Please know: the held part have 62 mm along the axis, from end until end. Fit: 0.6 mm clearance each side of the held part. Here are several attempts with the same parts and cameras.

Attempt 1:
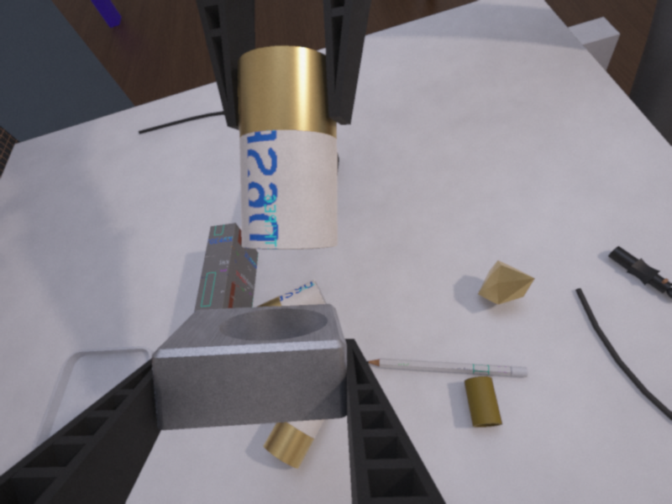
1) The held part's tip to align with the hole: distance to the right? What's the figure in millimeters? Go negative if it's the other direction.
-6

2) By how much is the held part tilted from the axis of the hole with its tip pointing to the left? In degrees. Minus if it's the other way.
2

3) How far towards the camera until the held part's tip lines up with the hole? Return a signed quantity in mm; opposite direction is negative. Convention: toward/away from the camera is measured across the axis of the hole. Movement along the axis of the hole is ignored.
14

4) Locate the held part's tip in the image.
(290, 246)

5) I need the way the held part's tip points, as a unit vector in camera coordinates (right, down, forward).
[0.01, 1.00, 0.08]

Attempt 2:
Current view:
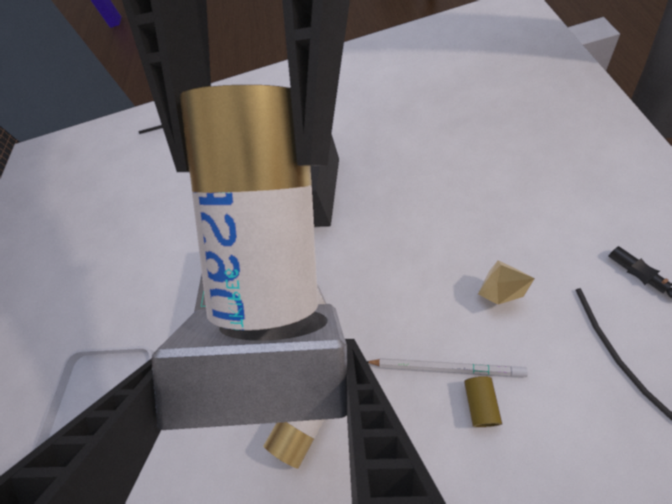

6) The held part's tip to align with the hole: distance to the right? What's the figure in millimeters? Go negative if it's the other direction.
3

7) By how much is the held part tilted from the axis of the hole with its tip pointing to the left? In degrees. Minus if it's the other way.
-2

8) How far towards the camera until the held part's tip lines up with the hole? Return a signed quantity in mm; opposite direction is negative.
-6

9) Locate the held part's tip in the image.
(263, 308)

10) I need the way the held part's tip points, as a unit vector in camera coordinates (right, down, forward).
[0.04, 0.97, 0.22]

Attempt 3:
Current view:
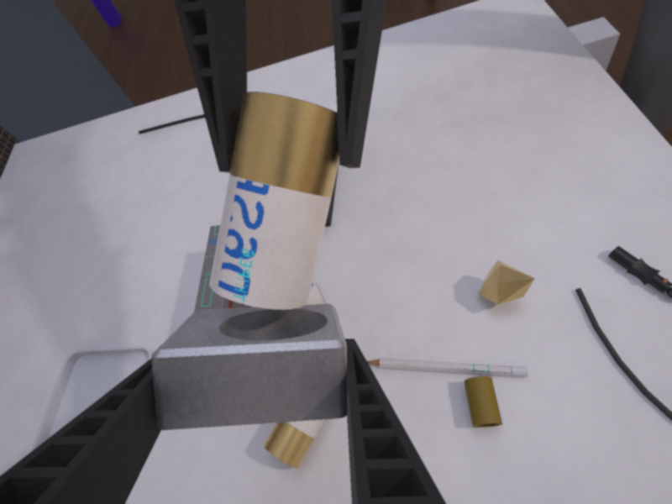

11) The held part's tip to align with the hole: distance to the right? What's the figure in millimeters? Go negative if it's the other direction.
4

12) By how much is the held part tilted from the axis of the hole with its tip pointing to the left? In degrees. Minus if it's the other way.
14

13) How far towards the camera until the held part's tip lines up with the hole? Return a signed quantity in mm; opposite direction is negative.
9

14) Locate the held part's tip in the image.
(259, 292)

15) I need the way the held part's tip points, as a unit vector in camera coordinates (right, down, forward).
[-0.22, 0.96, 0.16]

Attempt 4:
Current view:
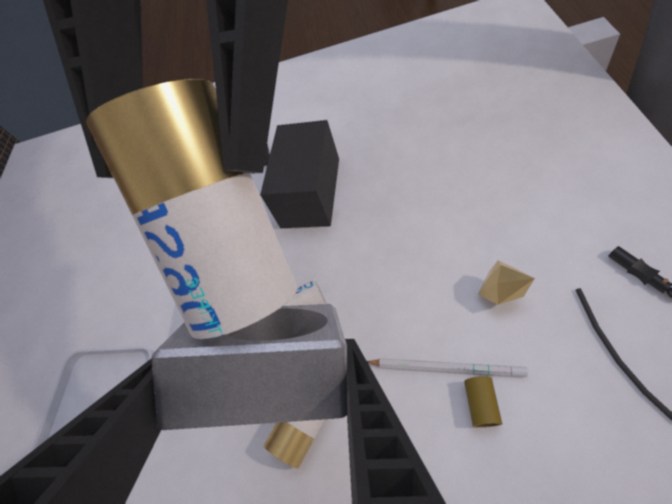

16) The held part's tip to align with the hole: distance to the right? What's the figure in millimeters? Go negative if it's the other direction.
9

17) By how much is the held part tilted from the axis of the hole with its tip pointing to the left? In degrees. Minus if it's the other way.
-20

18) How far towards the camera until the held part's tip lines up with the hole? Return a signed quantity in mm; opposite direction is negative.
-8

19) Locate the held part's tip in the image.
(245, 309)

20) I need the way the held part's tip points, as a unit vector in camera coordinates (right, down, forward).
[0.35, 0.91, 0.22]
